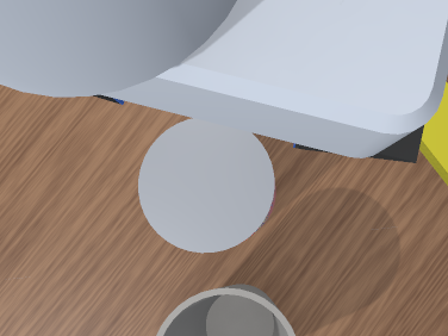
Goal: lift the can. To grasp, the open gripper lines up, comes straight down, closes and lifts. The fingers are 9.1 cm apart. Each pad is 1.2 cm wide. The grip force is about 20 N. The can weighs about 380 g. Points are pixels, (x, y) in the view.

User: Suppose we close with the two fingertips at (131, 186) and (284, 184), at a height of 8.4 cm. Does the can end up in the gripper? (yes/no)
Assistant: yes
